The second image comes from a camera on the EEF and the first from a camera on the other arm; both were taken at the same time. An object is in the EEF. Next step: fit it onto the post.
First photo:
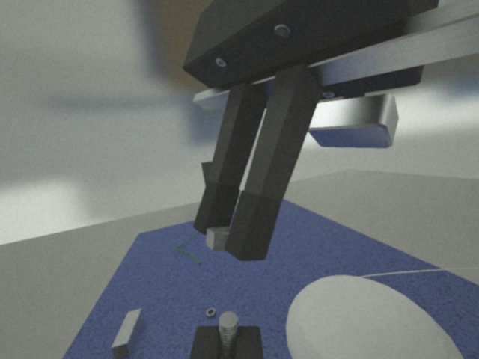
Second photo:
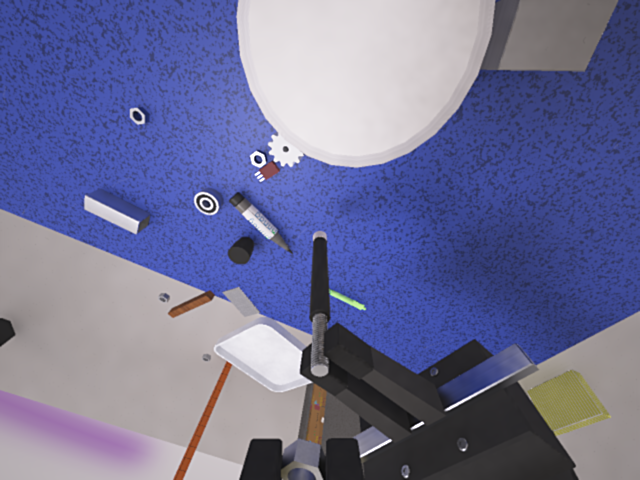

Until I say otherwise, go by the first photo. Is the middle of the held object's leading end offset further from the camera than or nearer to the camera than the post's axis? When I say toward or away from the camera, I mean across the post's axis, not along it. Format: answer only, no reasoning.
further
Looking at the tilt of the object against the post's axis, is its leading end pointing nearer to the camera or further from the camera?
nearer
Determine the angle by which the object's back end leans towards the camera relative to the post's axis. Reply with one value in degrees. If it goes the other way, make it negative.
-12.5
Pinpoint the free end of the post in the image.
(228, 318)
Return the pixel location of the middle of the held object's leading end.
(223, 246)
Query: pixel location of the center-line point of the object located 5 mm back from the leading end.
(224, 234)
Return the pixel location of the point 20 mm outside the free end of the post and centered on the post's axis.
(228, 275)
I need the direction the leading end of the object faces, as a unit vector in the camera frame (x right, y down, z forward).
[-0.07, 1.00, -0.06]
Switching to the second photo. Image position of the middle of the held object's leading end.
(305, 454)
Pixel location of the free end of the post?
(319, 371)
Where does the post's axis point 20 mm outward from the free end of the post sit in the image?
(319, 421)
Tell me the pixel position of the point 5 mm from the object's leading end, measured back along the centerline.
(303, 471)
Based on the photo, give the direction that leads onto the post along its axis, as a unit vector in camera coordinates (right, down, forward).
[-0.01, -0.45, 0.89]
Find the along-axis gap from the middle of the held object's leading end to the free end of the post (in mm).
30.5 mm
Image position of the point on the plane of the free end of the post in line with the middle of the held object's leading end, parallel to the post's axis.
(309, 369)
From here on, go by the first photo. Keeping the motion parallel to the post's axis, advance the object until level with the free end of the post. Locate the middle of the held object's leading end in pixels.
(223, 310)
